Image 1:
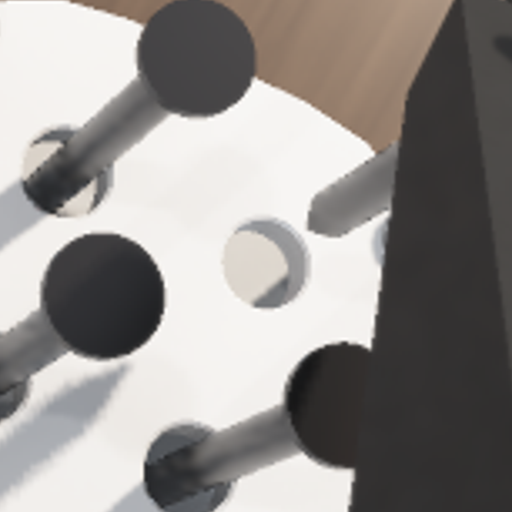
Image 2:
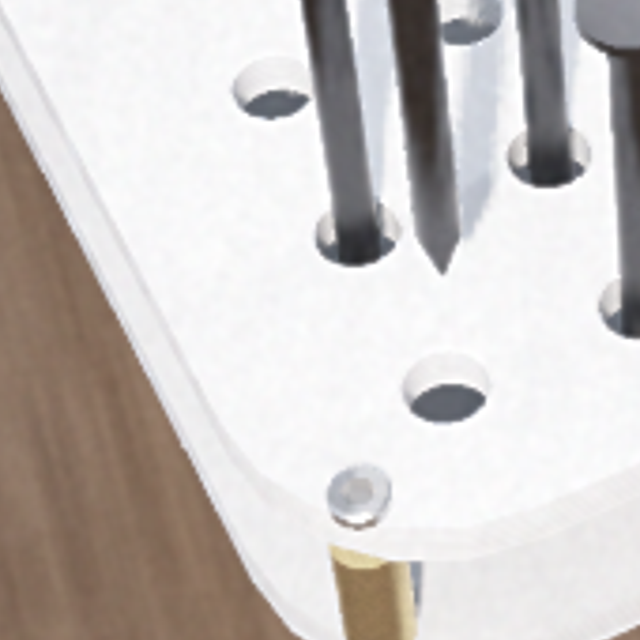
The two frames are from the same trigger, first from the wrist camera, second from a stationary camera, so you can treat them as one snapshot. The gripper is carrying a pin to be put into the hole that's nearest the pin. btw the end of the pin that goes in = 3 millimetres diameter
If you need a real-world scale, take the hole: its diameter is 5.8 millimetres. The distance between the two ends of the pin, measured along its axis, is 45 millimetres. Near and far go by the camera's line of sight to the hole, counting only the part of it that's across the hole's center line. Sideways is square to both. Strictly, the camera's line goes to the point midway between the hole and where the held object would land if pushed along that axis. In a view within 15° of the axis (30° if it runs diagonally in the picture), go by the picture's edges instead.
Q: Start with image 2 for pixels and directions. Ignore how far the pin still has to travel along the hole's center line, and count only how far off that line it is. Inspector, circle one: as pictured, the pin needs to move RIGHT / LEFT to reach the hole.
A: Left
